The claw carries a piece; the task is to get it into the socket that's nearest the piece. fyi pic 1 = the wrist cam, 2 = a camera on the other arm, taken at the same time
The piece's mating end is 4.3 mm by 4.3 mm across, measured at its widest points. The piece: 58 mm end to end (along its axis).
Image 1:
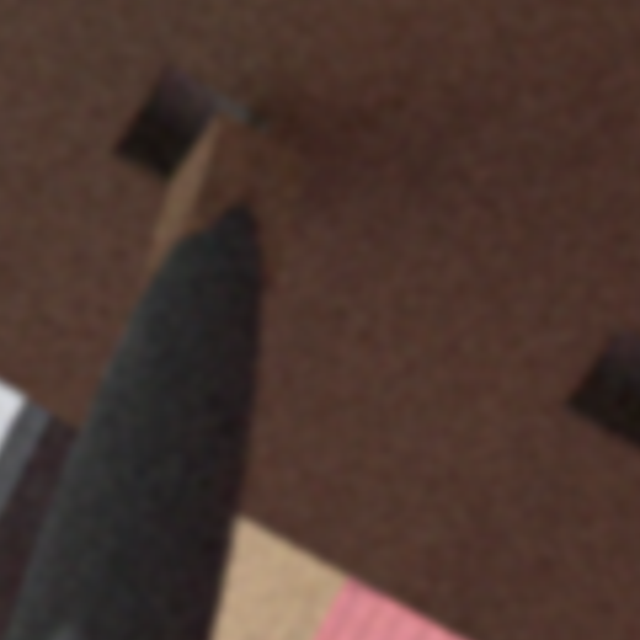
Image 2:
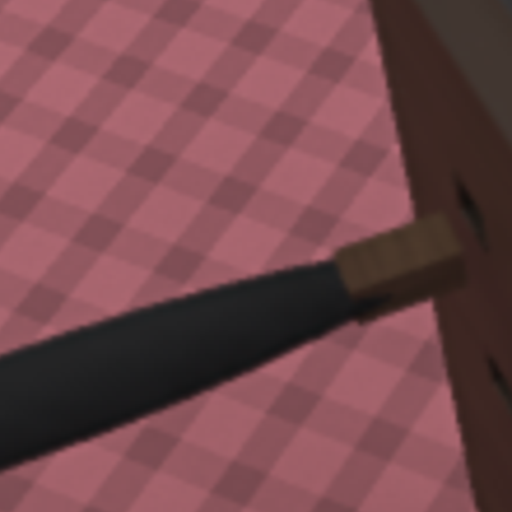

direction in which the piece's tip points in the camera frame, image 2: [0.90, -0.33, 0.28]
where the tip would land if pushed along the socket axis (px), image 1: [244, 148]
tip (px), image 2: [456, 248]
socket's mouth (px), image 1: [190, 138]
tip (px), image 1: [240, 167]
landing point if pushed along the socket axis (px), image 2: [478, 238]
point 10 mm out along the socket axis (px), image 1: [163, 245]
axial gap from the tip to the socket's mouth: 1.9 mm
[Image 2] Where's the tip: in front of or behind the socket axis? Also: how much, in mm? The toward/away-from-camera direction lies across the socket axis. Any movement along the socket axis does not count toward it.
behind, 1.3 mm
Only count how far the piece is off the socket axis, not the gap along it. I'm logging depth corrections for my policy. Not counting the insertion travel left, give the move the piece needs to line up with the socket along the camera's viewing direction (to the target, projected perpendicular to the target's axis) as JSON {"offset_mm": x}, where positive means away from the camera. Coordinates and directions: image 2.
{"offset_mm": -1.3}
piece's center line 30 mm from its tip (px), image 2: [60, 391]
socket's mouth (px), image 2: [470, 211]
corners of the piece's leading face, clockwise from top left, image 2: [443, 210], [463, 251], [469, 285], [450, 244]
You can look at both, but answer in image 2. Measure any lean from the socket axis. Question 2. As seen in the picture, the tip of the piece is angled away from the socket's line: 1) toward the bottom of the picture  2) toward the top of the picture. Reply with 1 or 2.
1
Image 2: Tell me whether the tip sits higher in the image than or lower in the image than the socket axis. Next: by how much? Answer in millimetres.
lower, 2.1 mm
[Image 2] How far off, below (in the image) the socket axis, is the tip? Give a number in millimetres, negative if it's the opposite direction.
2.1
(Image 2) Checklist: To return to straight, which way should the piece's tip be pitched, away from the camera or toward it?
The tip should be pitched 3.4° away from the camera.
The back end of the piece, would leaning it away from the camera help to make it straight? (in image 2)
No
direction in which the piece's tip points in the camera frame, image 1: [0.09, -0.42, 0.90]
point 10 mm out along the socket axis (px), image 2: [346, 266]
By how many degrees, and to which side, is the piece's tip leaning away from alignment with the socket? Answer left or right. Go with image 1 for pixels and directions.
1.6 degrees, right
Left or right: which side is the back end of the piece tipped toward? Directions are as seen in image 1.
Left
